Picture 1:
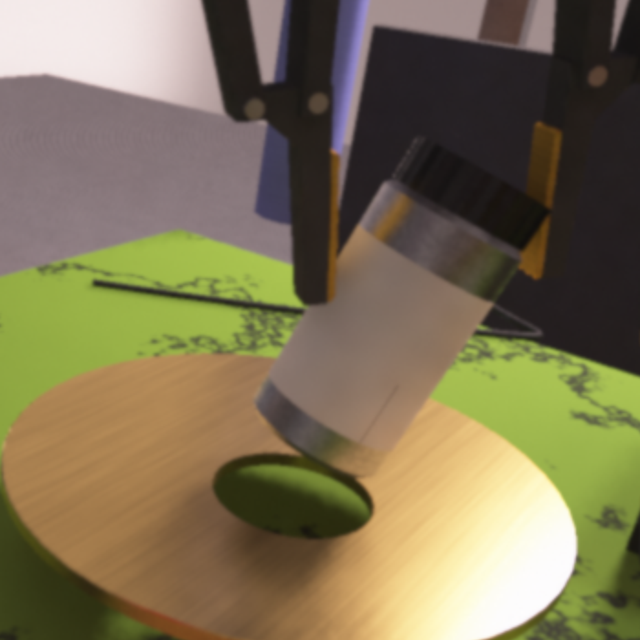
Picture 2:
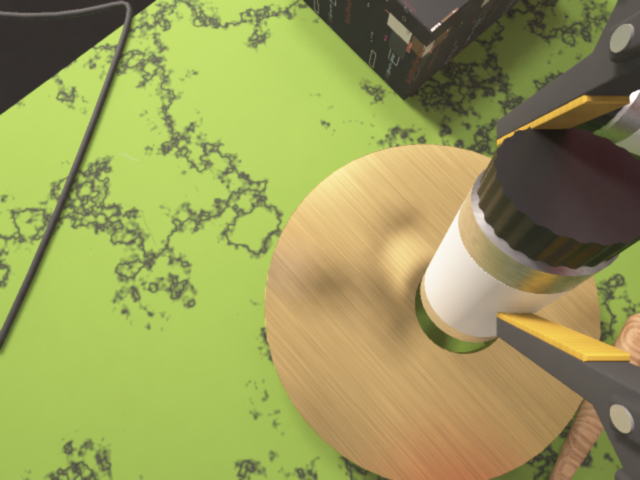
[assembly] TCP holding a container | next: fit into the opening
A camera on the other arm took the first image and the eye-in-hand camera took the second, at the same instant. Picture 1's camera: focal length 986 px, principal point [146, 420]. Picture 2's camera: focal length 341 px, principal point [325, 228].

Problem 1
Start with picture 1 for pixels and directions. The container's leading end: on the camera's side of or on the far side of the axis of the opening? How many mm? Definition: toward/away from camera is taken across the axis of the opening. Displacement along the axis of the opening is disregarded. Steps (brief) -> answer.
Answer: Picture 1: leading end at [311, 439], opening at [292, 492]
Picture 2: leading end at [464, 298], opening at [461, 305]
Let g be the gap along the axis, d the offset away from picture 1's camera, and s the offset to the right in picture 1
s ≈ 2.4 mm
In picture 1 it looks 15.9 mm out along the axis: 0.87 g + 0.5 d = 15.9
In picture 2 it looks 1.0 mm out along the axis: 0.36 g - 0.91 d + 0.2 s = 1.0
Solving: g = 15.2 mm, d = 5.4 mm
So: 5.4 mm to the far side
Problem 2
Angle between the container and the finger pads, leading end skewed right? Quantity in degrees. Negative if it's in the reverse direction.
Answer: -32
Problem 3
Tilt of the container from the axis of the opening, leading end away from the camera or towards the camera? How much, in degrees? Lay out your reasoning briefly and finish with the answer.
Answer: If it were straight, the container would be seen about 63° from end-on
It's seen about 74° from end-on
Its back end leans 74 - 63 = 11° away from the camera, so its leading end points towards the camera
So: 11 degrees towards
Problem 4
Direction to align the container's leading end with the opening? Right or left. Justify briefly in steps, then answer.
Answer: Leading end at [311, 439], opening at [292, 492]
Gap along the axis ≈ 15.2 mm
Pushed straight in, it lands at [302, 485]
Its miss has a component of 8.3 px right
Scale that way ≈ 3.52 px/mm
Offset = 8.3 / 3.52 = 2.4 mm
So: Left
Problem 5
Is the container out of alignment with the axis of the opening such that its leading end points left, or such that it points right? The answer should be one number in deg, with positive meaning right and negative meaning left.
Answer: -21
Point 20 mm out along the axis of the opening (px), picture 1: [304, 431]
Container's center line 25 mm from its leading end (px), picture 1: [359, 365]
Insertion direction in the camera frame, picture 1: [-0.09, 0.88, 0.46]
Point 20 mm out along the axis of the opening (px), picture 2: [478, 308]
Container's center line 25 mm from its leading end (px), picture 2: [485, 275]
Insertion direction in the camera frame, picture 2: [0.01, 0.16, 0.99]
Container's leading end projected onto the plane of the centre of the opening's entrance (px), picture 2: [452, 296]
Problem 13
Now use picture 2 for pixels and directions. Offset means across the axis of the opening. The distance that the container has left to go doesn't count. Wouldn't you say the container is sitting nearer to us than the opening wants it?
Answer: Yes
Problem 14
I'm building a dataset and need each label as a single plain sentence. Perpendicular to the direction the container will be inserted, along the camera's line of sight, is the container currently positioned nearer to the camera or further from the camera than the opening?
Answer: It is positioned nearer to the camera.
